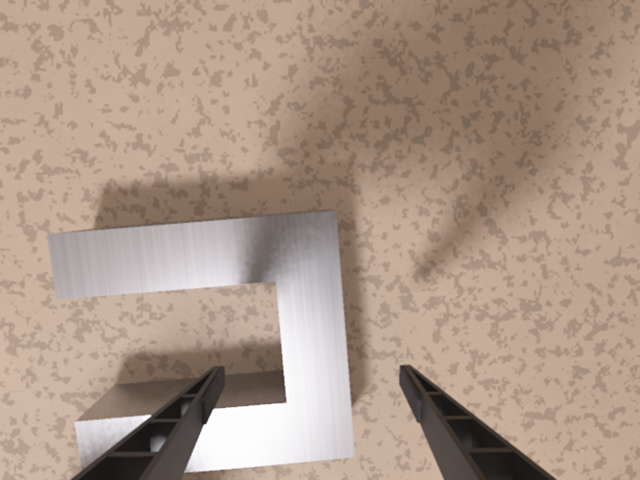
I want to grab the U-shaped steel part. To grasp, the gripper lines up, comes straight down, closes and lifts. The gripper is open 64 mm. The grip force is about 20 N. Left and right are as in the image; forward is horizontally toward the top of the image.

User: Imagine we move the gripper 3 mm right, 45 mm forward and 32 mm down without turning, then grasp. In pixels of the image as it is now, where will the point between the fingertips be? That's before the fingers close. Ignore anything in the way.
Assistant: (318, 243)

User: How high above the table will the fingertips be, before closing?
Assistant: 19 mm

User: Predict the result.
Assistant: A finger hits the U-shaped steel part on the way in.

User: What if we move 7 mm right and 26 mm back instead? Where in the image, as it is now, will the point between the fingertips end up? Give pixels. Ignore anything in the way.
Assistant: (330, 441)

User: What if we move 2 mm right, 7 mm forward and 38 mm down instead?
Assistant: (317, 324)
